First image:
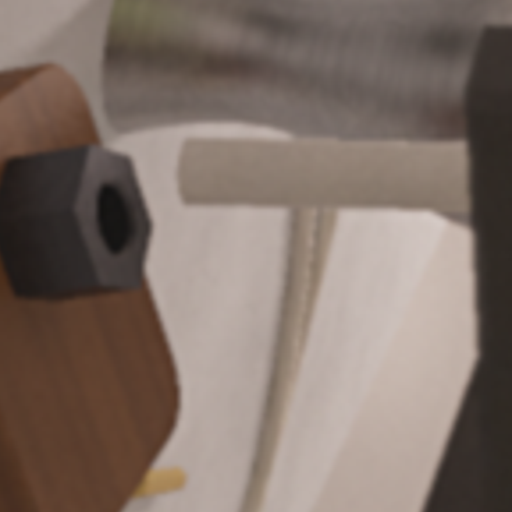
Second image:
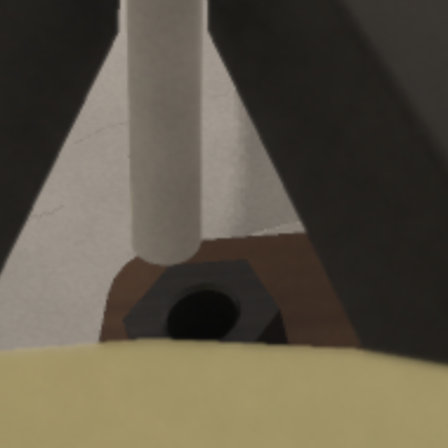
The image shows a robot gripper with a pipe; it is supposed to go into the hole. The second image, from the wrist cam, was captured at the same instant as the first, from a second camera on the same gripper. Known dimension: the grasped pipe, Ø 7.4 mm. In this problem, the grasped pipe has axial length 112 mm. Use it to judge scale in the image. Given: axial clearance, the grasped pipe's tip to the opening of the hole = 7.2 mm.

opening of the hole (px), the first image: (116, 218)
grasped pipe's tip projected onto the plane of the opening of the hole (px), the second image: (180, 288)
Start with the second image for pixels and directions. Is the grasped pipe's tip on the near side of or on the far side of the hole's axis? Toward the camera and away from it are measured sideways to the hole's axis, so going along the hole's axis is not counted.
far side
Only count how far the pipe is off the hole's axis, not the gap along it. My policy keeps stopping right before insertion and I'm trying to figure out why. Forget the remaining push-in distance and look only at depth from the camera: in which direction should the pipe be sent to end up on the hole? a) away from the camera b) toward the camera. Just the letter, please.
b
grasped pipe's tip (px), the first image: (188, 171)
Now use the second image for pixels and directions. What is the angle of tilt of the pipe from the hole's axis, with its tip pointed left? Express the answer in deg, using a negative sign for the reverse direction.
12
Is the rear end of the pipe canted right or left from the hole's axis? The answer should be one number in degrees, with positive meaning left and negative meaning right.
-12
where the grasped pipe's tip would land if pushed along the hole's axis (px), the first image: (122, 181)
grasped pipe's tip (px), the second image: (166, 239)
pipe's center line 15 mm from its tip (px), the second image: (165, 127)
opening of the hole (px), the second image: (200, 314)
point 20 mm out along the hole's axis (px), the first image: (301, 189)
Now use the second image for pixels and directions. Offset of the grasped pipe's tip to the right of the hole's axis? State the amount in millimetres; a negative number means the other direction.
-1.3
